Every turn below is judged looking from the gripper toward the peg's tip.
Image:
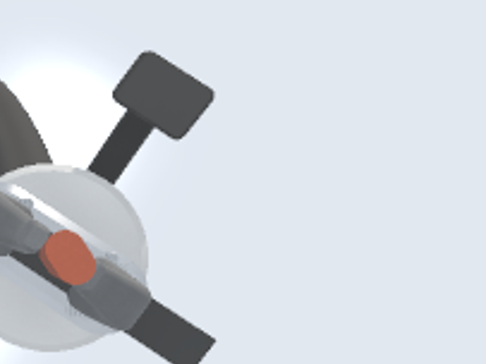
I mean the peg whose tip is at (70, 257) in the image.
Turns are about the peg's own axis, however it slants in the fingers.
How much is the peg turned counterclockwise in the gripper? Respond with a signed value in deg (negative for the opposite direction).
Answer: +23
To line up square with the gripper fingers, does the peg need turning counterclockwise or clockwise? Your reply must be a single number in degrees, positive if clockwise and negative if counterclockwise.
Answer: +23
